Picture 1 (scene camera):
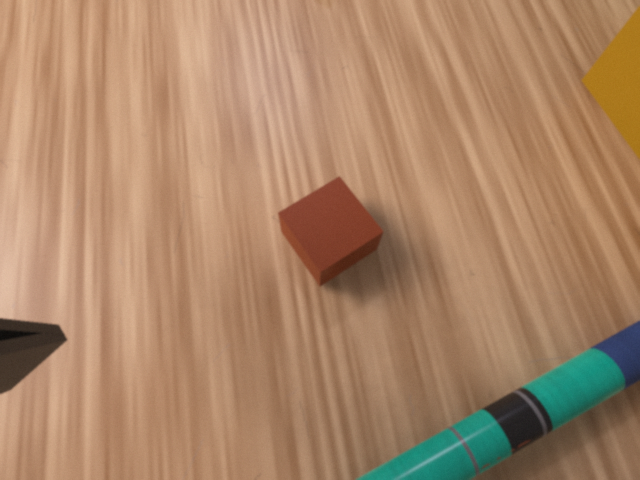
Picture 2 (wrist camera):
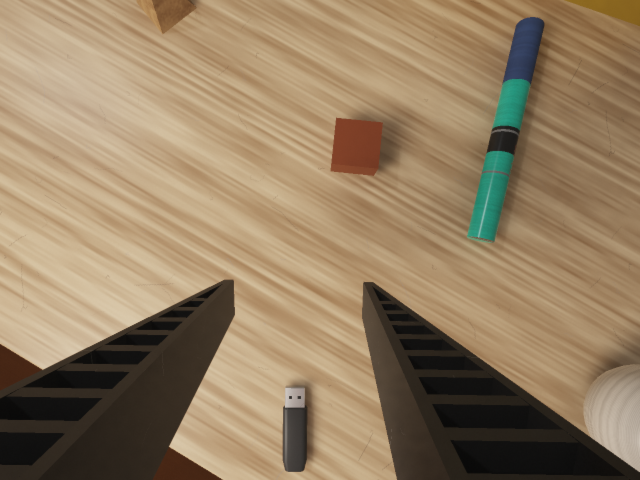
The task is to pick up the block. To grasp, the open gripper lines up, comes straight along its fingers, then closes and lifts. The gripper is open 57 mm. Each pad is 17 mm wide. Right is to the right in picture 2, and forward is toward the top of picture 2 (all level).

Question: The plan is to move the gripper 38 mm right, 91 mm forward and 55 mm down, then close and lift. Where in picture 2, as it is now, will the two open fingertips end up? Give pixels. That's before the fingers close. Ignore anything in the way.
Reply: (320, 137) and (413, 139)

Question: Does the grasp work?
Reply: Yes.
